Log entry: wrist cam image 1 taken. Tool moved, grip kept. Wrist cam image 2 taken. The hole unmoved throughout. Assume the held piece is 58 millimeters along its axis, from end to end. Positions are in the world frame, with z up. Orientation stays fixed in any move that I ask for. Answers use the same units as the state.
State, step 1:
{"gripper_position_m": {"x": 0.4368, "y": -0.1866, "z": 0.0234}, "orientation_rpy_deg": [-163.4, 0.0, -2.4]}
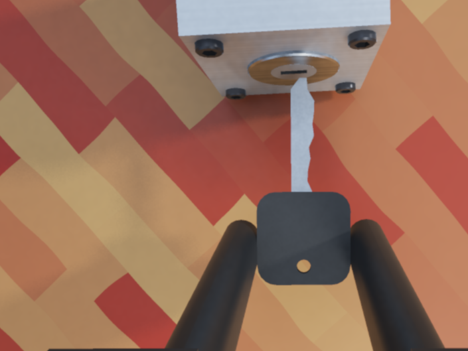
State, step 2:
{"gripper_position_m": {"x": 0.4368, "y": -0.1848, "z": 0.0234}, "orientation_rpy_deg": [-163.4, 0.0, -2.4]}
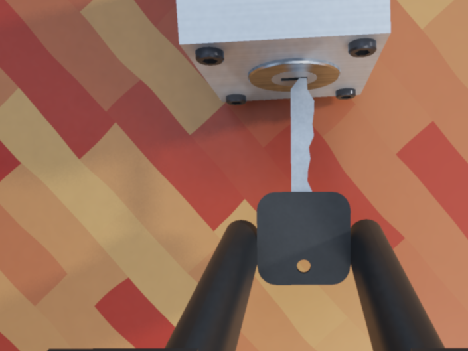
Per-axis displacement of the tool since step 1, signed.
{"x": 0.0000, "y": 0.0018, "z": 0.0000}

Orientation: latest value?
[-163.4, 0.0, -2.4]
